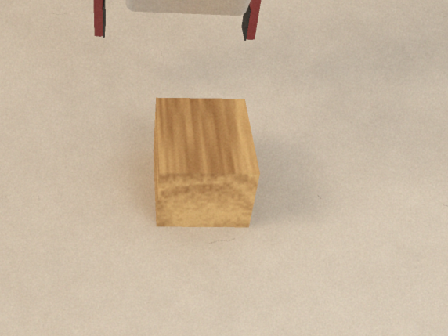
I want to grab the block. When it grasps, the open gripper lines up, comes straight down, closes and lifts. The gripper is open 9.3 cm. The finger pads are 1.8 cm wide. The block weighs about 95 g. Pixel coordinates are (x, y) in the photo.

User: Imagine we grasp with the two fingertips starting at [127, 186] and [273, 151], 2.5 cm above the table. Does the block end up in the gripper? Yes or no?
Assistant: Yes
